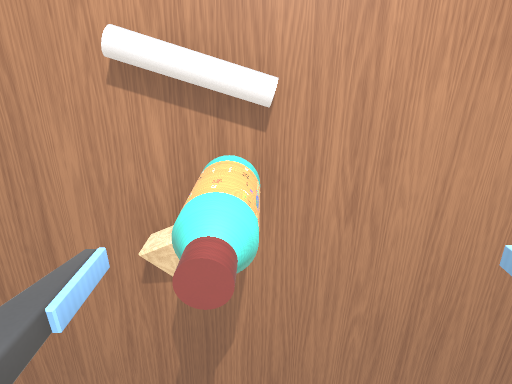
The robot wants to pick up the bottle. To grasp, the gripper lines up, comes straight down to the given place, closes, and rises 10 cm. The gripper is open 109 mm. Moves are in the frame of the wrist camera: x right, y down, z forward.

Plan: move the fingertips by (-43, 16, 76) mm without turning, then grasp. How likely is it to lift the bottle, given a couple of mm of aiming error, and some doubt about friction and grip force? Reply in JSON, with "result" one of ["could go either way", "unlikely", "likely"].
{"result": "likely"}

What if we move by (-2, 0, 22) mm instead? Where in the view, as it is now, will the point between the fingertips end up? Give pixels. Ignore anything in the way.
(288, 243)

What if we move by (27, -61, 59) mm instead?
(343, 96)
